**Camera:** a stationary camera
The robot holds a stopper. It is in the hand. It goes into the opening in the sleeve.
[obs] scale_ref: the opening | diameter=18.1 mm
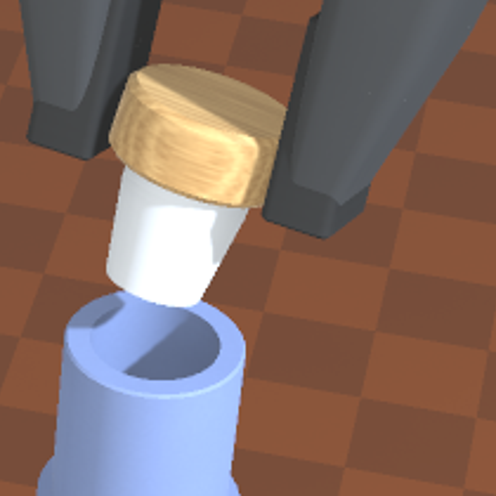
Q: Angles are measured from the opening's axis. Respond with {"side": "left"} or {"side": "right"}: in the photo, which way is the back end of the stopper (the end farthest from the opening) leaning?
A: {"side": "right"}
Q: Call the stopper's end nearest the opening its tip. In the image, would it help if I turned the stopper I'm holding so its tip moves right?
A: Yes
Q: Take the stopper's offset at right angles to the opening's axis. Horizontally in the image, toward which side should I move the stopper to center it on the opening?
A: The right.
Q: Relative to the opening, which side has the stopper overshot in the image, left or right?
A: Left
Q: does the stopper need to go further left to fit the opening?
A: no
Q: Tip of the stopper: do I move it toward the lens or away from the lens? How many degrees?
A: Away from the lens, 13.3°
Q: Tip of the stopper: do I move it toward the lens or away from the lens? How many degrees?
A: Away from the lens, 13.3°
